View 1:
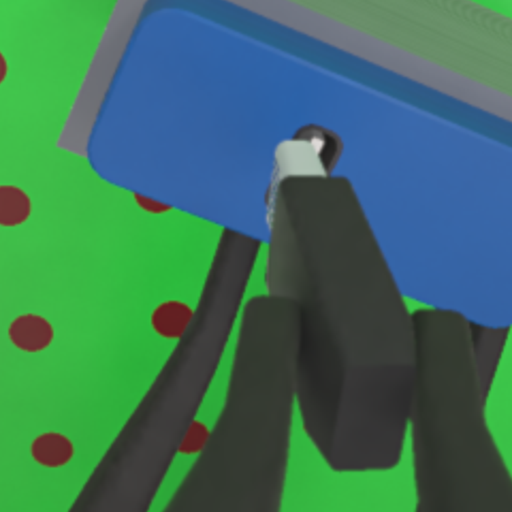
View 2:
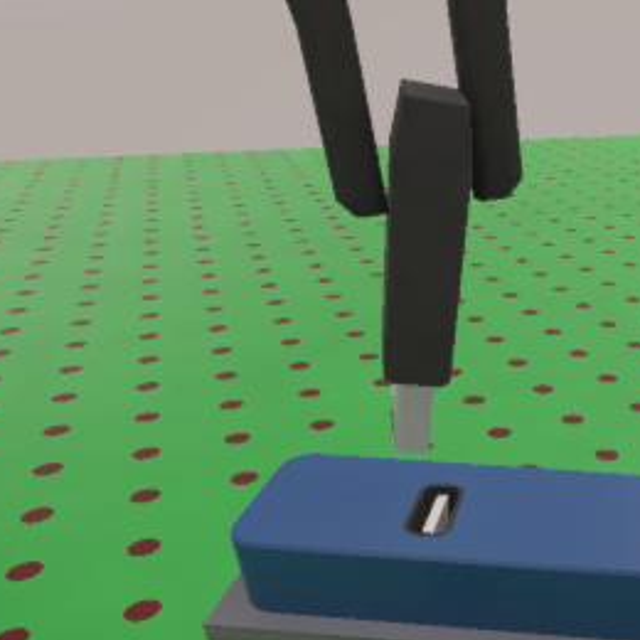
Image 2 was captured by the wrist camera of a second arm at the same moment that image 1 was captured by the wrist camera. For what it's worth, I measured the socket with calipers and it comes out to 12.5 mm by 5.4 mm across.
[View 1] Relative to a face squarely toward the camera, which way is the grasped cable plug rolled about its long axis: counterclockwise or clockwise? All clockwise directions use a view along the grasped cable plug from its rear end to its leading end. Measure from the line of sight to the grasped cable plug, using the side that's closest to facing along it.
clockwise
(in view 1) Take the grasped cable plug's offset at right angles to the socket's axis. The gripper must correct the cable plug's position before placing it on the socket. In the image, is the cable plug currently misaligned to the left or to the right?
To the left
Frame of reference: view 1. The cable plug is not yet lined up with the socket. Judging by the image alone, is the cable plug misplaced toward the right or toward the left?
Toward the left
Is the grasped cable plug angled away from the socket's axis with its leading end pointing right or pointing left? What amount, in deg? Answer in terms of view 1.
8° left
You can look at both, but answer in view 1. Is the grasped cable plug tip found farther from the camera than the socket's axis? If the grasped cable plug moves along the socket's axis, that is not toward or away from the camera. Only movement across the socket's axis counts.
no
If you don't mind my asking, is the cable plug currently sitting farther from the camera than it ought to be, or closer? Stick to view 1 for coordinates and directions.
closer
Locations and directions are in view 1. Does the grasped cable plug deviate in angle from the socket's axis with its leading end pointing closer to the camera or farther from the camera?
closer
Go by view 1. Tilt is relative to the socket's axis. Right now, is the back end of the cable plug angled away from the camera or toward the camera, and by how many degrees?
Away from the camera, 5 degrees
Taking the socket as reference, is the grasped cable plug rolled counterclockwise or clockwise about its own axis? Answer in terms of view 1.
counterclockwise
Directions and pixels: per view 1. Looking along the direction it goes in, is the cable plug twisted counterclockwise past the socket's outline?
Yes.
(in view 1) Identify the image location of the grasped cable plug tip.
(290, 183)
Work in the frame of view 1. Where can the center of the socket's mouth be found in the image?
(303, 172)
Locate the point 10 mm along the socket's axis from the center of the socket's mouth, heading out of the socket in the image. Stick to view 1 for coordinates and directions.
(306, 207)
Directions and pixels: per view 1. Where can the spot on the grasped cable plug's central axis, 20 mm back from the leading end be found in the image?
(323, 277)
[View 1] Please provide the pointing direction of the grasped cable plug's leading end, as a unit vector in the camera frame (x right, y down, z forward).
[-0.21, -0.39, 0.90]
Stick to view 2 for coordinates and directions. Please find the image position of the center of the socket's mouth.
(435, 508)
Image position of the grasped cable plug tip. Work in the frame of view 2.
(409, 431)
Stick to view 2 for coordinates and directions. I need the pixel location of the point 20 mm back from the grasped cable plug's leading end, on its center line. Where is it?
(419, 291)
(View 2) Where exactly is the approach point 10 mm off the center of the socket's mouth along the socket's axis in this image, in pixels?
(429, 448)
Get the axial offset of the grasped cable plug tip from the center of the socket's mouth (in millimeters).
10.9
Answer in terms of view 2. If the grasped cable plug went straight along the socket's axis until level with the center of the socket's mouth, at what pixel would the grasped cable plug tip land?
(416, 497)
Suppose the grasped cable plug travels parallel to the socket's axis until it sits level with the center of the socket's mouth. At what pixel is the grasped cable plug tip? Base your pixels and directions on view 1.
(288, 147)
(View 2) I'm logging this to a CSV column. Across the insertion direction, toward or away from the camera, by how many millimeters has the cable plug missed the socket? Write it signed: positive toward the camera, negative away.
-3.4
